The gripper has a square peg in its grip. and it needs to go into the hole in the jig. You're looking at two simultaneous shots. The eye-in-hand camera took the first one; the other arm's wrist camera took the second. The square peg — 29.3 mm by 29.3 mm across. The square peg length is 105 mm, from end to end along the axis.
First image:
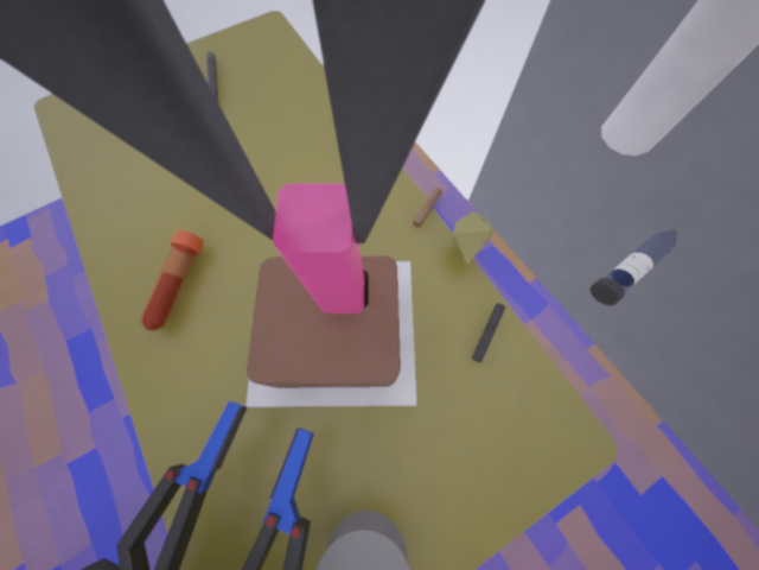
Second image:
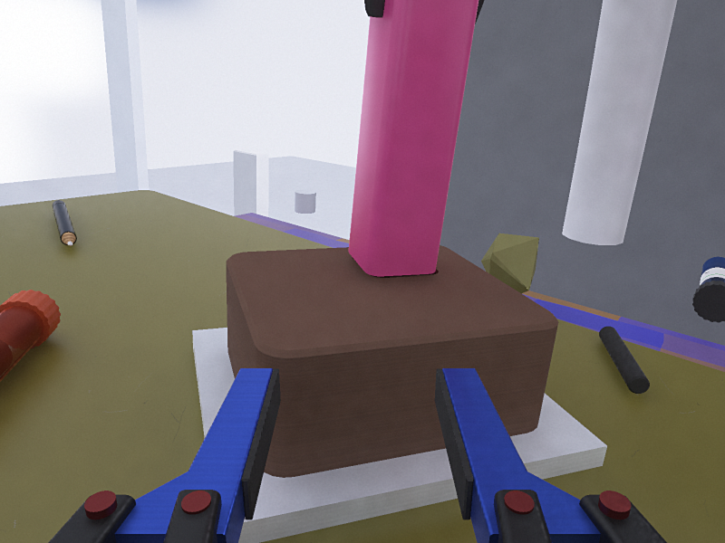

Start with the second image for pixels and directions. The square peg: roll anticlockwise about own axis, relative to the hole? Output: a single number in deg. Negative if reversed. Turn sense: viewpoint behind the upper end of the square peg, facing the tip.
0
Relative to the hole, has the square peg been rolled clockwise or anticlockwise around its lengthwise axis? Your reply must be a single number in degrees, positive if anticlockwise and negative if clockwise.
0
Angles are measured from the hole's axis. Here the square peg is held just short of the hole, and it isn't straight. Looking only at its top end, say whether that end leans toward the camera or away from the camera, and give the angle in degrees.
Toward the camera, 3°
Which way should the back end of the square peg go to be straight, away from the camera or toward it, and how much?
Away from the camera, 3 degrees.
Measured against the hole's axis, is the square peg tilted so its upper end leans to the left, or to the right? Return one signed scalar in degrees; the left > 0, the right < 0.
-2
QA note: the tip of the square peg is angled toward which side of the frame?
Left
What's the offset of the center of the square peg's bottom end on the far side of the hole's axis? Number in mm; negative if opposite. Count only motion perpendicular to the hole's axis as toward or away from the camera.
-5
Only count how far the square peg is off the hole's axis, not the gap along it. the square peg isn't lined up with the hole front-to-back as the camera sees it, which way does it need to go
back, away from the camera
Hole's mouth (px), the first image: x=348, y=288
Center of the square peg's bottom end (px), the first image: x=342, y=292
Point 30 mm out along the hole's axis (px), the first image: x=343, y=271
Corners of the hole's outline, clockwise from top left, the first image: x=328, y=269, x=369, y=269, x=369, y=308, x=326, y=308
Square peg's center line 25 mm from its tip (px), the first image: x=338, y=281
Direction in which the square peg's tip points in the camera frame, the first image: [0.00, 0.28, 0.96]
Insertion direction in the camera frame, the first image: [0.01, 0.34, 0.94]
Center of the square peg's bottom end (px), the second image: x=390, y=260
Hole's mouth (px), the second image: x=394, y=263
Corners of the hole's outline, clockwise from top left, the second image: x=348, y=254, x=411, y=251, x=443, y=274, x=373, y=278
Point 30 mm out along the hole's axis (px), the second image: x=400, y=191
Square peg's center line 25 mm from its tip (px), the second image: x=398, y=200
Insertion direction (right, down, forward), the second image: [-0.06, 0.94, 0.33]
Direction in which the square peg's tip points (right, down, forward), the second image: [-0.09, 0.92, 0.38]
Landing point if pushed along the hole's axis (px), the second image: x=390, y=267
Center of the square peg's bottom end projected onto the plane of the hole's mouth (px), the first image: x=343, y=294
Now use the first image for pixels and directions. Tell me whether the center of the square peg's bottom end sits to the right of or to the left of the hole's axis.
Left
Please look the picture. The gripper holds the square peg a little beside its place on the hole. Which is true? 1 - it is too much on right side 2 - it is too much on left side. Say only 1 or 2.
2
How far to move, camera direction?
3 mm away from the camera.
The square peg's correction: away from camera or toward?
Away from the camera.
